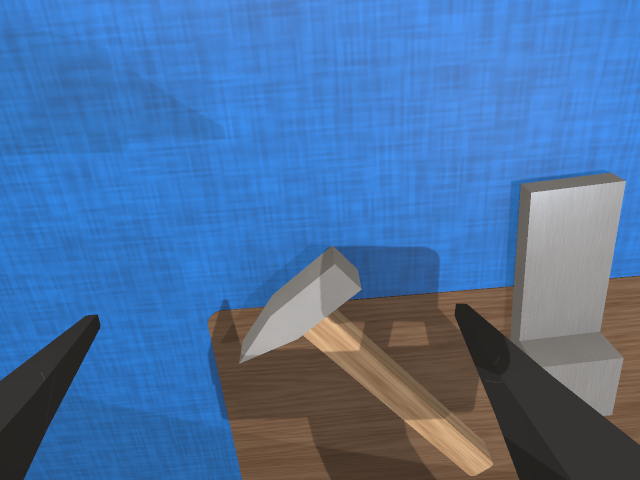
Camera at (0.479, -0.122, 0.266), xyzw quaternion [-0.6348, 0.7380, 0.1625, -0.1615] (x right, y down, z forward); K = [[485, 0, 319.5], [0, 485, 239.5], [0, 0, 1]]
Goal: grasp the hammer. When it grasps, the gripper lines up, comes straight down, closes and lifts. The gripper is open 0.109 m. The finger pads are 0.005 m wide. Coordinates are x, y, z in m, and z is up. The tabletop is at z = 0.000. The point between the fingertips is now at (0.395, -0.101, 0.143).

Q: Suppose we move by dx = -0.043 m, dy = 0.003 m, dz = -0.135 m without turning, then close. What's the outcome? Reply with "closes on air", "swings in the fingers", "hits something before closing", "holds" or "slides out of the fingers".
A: closes on air
